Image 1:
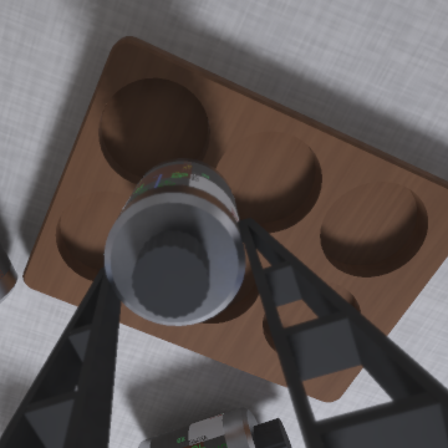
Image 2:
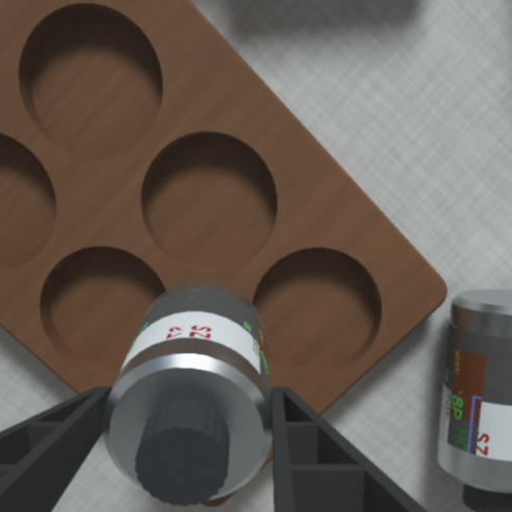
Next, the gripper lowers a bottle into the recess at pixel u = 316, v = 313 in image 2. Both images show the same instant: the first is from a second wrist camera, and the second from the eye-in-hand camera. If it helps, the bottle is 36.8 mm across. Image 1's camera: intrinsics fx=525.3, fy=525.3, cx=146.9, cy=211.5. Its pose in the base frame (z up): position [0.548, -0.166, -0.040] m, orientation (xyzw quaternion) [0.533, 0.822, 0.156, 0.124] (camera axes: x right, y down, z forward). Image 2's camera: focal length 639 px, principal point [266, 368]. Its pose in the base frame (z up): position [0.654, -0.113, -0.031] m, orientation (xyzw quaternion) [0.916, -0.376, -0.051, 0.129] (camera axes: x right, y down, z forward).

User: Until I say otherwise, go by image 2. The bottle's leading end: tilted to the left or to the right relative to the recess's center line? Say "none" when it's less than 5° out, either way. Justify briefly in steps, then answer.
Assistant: Leading end at [204, 339]
50 mm back along its center line: [189, 422]
If it were straight, that would be at [183, 392]
The difference has a component of 4.3 px to the right
At about 4.54 px/mm, that's 4.3 / 4.54 = 0.9 mm
Its back end leans asin(0.9 / 50) = 1° that way, so its leading end points to the left
=> none
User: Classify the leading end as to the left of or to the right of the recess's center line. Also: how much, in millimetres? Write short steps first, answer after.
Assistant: Leading end at [204, 339], recess at [316, 313]
Gap along the axis ≈ 10.0 mm
Pushed straight in, it lands at [207, 332]
Its miss has a component of 109.5 px to the left
Scale that way ≈ 3.25 px/mm
Offset = 109.5 / 3.25 = 33.7 mm
=> Left, 33.7 mm
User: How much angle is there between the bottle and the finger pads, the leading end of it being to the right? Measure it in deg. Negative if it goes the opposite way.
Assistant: -1
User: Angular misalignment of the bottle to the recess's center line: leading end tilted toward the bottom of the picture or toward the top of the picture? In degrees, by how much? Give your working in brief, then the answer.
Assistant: Leading end at [204, 339]
50 mm back along its center line: [189, 422]
If it were straight, that would be at [183, 392]
The difference has a component of 31.4 px toward the bottom of the picture
At about 4.29 px/mm, that's 31.4 / 4.29 = 7.3 mm
Its back end leans asin(7.3 / 50) = 8° that way, so its leading end points toward the top of the picture
=> Up, 8°
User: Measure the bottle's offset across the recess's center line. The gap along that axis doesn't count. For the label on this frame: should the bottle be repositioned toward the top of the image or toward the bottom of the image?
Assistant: Top
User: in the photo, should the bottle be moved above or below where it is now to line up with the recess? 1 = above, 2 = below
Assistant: 1
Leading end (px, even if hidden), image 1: [183, 207]
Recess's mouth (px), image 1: [106, 239]
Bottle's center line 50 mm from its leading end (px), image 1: [174, 256]
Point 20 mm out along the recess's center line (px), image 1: [100, 263]
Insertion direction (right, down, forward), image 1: [0.04, -0.39, 0.92]
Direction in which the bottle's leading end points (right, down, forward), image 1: [0.11, -0.26, 0.96]
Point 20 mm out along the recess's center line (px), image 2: [322, 327]
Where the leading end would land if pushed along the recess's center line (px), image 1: [182, 197]
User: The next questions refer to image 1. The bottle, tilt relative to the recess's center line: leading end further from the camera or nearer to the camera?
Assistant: Further
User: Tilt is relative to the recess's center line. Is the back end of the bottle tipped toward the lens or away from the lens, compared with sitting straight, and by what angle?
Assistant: Toward the lens, 7°
